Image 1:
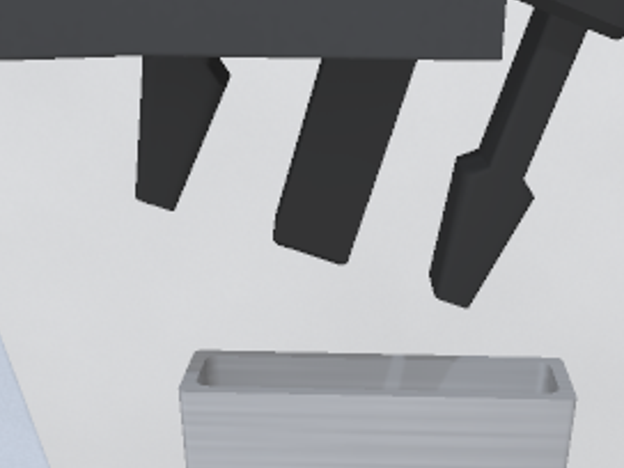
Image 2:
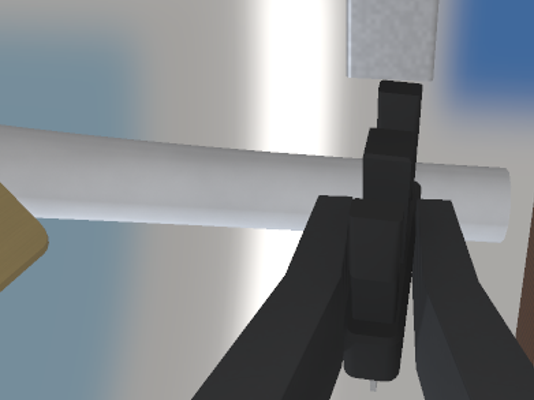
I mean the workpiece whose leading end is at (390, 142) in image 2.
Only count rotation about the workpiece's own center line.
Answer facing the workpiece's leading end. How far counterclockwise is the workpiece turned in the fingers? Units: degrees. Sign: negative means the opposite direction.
-6

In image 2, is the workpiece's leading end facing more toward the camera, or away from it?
Toward
